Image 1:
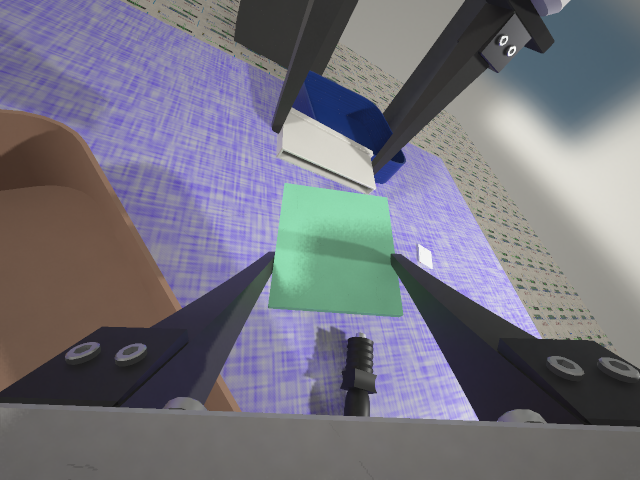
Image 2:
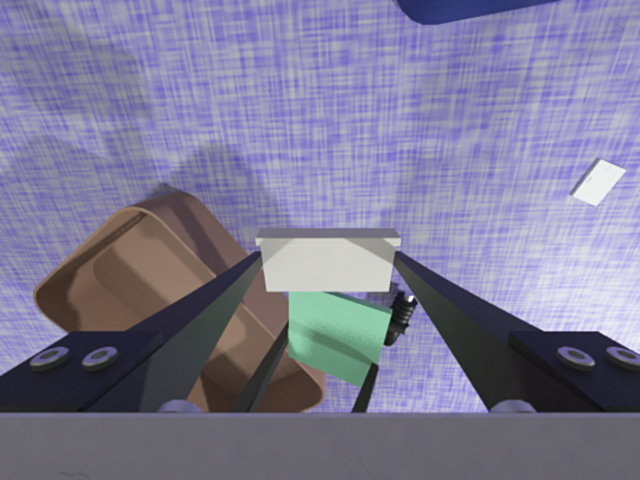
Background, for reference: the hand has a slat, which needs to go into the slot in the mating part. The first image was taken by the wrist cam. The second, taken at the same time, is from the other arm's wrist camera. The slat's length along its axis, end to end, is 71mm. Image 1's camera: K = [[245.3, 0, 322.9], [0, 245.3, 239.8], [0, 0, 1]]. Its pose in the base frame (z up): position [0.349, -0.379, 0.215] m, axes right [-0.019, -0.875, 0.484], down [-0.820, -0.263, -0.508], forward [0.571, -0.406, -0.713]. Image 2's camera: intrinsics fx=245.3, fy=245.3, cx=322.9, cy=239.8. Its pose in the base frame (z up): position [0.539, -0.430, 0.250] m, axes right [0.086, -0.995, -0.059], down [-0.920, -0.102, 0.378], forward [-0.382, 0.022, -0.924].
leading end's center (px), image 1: (336, 192)
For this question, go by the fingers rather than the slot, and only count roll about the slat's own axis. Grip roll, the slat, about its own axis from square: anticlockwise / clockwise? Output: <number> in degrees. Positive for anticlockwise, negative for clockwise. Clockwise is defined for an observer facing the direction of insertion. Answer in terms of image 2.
-11
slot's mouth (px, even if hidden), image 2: (327, 287)
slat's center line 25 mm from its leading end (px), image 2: (334, 325)
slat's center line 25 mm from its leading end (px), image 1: (336, 227)
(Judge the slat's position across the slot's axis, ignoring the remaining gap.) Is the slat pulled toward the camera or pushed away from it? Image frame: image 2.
pushed
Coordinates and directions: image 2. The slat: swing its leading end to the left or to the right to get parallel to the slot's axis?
left
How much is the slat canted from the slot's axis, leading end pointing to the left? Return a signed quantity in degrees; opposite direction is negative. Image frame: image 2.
-4
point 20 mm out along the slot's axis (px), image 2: (327, 313)
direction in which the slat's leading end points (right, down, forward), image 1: [0.02, -0.87, 0.50]
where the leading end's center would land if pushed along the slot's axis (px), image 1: (335, 182)
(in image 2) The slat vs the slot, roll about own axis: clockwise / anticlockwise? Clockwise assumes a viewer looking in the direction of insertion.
anticlockwise
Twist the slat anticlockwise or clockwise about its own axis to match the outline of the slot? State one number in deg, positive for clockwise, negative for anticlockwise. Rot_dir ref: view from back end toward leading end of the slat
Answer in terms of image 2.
+22
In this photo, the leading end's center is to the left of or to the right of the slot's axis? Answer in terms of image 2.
right
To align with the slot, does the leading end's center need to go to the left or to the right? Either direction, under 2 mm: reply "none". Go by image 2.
left
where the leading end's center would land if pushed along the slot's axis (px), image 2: (338, 283)
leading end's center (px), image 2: (338, 294)
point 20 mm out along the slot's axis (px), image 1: (332, 202)
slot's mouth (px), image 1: (330, 174)
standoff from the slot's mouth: 8.1 mm
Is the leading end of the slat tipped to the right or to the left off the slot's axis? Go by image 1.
right
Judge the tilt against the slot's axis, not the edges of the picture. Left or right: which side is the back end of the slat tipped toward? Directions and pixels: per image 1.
Left
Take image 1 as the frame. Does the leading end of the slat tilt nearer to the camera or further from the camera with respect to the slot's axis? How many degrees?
further, 3°
